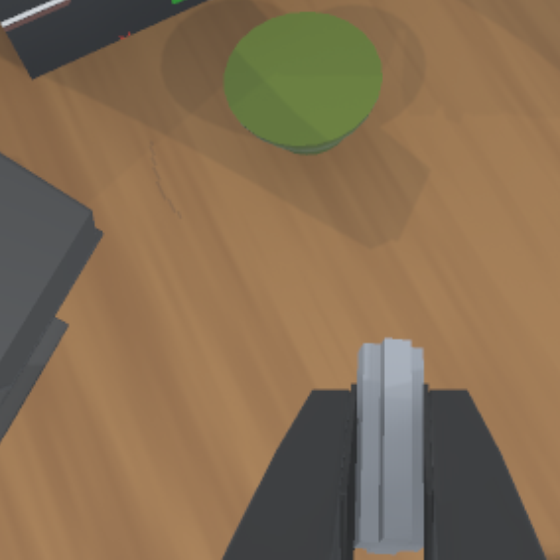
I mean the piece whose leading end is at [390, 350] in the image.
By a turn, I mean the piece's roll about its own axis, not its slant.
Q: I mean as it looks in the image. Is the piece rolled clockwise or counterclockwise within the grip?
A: Clockwise

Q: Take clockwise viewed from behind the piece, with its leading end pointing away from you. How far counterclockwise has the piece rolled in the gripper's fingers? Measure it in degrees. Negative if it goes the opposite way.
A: -15
